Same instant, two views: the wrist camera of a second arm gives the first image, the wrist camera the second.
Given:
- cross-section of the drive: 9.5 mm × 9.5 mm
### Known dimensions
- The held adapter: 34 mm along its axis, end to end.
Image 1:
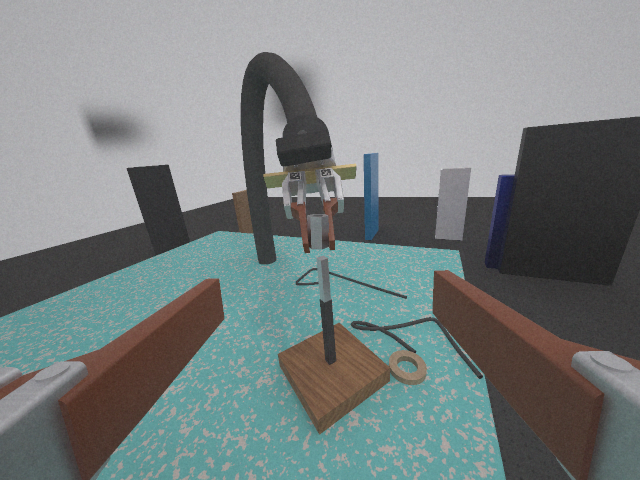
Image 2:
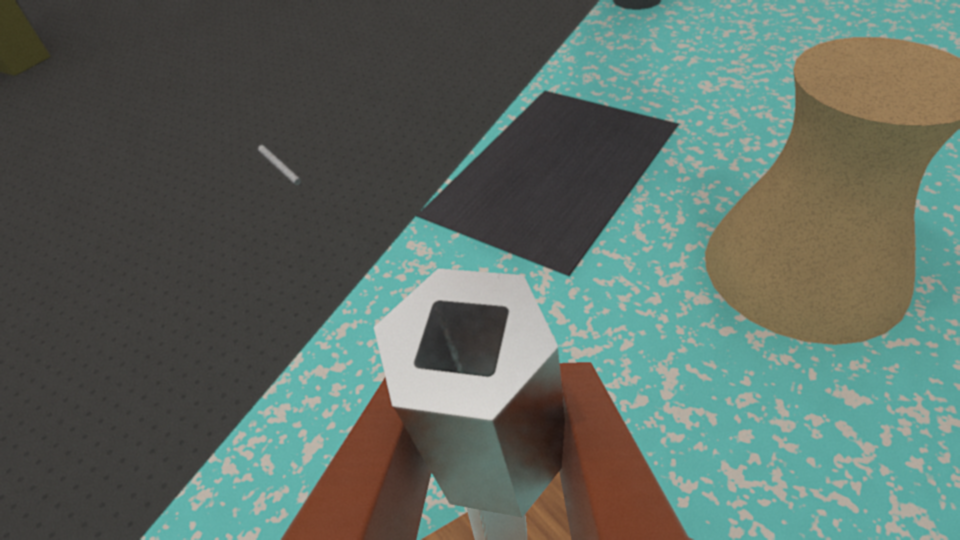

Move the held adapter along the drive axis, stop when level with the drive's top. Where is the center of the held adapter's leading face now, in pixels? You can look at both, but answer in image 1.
(319, 257)
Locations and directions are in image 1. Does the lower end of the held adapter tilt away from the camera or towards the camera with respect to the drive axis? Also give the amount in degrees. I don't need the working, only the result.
towards, 4°
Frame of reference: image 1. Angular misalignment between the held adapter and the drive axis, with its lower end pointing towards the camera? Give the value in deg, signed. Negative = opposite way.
4
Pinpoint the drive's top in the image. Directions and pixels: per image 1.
(322, 258)
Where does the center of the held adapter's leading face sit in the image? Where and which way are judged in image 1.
(318, 246)
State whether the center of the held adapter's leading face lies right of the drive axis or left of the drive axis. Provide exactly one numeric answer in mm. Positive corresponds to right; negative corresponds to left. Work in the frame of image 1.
-2.8
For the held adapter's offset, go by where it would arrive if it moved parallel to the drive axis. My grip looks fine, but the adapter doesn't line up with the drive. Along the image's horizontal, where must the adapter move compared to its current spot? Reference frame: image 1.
To the right of it.
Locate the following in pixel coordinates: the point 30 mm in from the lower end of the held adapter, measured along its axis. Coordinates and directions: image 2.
(467, 353)
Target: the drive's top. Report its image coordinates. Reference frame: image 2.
(487, 464)
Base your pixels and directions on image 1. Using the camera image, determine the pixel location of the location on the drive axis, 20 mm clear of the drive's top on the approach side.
(320, 240)
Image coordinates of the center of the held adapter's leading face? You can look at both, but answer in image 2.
(498, 449)
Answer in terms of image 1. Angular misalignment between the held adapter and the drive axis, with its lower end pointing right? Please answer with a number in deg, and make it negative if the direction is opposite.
-3
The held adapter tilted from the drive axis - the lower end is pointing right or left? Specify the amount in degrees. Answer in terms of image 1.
left, 3°
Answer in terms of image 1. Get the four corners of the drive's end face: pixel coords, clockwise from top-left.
(316, 257), (323, 255), (328, 258), (320, 260)
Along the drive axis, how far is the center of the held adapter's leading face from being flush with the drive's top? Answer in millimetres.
12.1 mm
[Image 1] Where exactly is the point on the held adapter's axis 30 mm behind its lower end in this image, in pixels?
(317, 219)
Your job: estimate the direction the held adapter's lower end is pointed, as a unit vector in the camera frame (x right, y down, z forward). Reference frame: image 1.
[0.02, 0.97, 0.26]
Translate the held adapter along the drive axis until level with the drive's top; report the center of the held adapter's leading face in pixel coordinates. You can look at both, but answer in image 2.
(502, 481)
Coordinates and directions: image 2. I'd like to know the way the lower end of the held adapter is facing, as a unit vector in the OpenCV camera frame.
[0.15, 0.63, 0.76]
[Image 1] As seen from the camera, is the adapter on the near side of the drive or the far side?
far
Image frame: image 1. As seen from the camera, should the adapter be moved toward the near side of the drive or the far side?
near
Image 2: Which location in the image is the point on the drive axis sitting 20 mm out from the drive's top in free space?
(476, 406)
